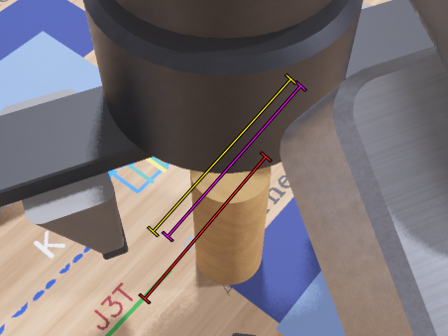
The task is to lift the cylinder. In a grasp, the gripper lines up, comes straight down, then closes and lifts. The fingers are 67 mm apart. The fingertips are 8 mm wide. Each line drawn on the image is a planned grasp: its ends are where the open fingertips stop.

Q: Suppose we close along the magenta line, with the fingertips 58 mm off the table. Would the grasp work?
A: No.
